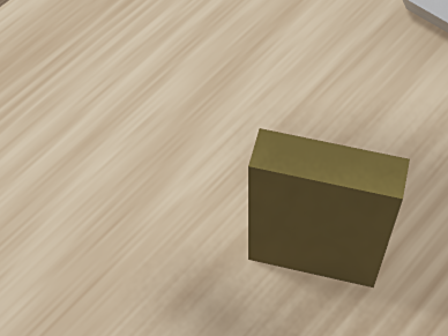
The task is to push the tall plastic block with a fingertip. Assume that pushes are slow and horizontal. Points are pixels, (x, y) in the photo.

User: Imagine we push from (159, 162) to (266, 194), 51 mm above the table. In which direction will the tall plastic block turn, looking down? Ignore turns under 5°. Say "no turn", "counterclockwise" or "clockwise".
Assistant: no turn

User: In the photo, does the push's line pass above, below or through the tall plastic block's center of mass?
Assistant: Through it

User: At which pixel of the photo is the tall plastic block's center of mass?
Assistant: (321, 214)

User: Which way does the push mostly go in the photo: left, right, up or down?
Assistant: right
